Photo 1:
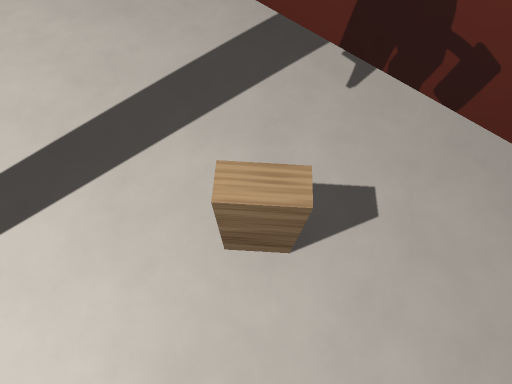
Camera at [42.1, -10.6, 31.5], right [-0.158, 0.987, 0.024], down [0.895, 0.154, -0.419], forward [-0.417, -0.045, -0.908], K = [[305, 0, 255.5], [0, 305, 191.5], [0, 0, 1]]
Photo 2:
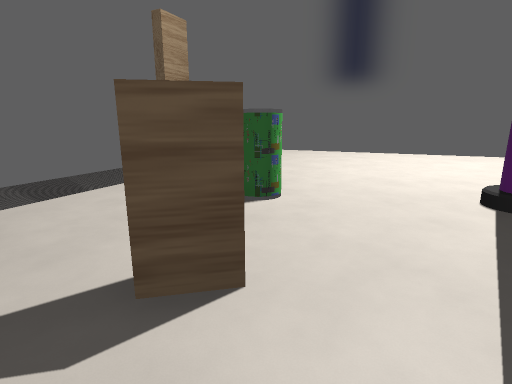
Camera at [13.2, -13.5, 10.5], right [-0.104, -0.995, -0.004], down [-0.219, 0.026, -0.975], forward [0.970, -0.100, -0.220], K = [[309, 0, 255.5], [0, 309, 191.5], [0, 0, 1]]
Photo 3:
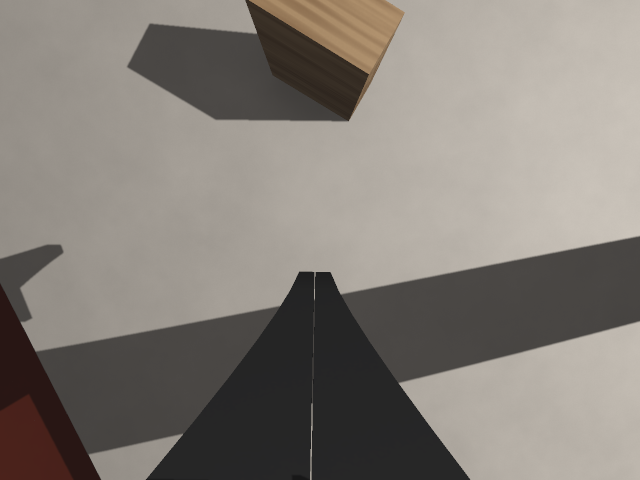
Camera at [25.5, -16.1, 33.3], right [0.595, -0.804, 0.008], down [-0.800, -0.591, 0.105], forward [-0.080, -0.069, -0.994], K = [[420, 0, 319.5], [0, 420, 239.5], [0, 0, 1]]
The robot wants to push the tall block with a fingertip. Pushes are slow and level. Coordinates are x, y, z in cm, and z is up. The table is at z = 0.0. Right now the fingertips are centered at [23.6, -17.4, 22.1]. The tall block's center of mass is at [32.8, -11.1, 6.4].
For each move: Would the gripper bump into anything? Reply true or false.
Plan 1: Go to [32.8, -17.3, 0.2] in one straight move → true
